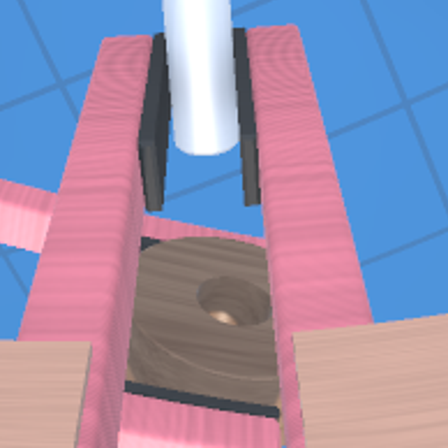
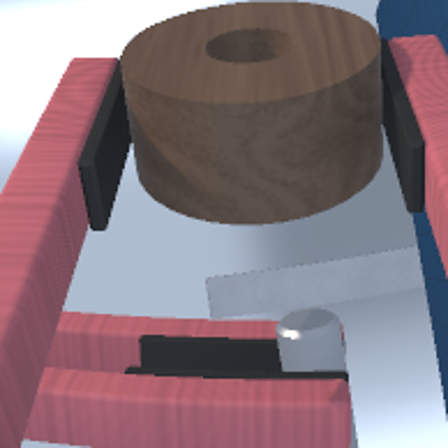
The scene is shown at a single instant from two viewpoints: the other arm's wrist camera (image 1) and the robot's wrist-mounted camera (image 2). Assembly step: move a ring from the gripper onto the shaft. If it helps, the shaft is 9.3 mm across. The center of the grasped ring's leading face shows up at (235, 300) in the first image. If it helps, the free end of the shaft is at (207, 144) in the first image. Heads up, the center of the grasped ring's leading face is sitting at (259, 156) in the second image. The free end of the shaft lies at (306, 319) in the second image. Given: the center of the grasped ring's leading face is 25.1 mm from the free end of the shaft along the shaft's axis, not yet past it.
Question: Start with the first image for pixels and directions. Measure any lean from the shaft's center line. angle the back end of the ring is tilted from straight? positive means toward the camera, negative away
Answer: -6°
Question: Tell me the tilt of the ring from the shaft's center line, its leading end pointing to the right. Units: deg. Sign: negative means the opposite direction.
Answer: 17
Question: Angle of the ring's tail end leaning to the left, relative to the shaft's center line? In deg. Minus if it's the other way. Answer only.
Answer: 17
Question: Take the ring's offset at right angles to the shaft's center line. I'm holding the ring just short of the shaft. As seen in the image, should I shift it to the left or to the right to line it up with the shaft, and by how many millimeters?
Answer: To the left, 2 mm
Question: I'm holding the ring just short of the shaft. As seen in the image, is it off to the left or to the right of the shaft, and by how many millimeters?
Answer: To the right, 2 mm
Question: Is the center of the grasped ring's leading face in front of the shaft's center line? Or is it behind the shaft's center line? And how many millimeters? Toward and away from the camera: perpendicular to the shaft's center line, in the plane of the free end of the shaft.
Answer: 3 mm in front
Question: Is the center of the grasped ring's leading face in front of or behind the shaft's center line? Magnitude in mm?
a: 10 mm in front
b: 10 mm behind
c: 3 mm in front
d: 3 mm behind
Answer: c
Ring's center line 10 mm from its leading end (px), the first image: (220, 347)
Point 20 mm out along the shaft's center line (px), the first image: (217, 263)
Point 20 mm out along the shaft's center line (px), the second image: (286, 192)
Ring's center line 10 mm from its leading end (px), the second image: (254, 94)
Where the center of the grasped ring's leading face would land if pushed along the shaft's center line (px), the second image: (285, 315)
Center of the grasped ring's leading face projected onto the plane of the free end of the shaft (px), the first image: (224, 152)
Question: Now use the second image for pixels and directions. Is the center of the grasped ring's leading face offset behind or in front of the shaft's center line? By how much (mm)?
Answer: 3 mm behind
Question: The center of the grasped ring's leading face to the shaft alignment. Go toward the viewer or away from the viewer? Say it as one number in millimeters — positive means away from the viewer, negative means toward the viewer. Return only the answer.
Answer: -3
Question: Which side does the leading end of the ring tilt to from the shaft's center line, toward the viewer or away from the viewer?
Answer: Away
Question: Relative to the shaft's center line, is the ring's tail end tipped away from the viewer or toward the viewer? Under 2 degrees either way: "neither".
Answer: Toward
